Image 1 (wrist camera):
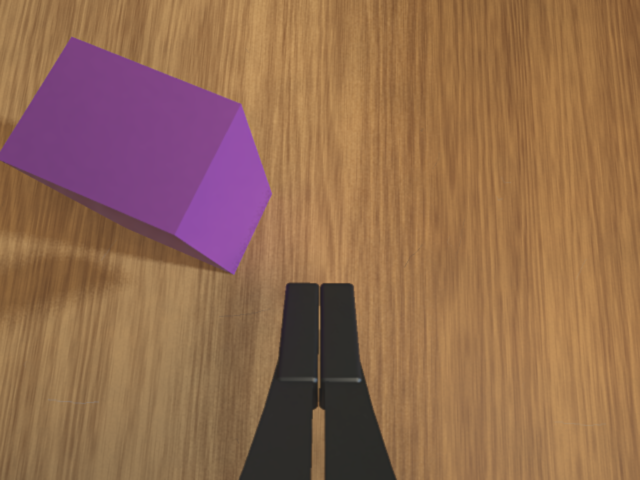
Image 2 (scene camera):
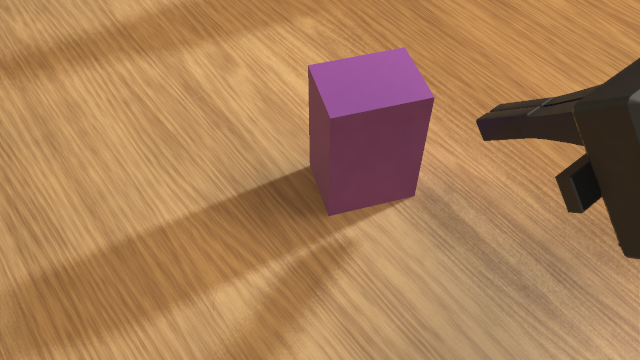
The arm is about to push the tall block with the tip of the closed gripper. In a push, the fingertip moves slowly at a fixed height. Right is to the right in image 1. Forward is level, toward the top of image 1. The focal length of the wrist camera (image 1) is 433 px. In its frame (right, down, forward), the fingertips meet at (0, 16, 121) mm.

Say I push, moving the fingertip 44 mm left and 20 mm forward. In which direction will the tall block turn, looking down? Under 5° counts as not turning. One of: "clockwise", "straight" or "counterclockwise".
clockwise

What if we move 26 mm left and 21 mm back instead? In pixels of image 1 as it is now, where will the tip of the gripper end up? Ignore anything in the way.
(223, 375)
